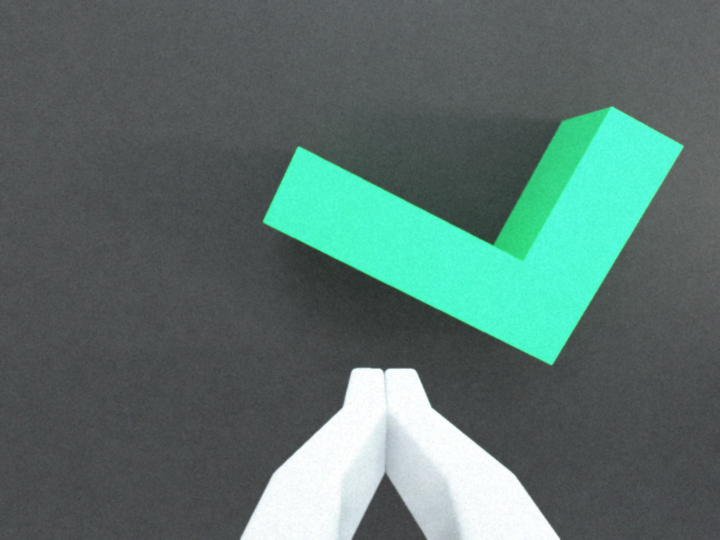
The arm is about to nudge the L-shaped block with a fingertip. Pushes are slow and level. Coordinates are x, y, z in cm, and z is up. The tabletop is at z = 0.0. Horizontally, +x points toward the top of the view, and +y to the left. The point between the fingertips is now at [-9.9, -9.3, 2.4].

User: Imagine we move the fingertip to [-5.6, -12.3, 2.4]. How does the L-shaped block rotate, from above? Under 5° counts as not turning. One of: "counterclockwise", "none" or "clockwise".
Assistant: counterclockwise
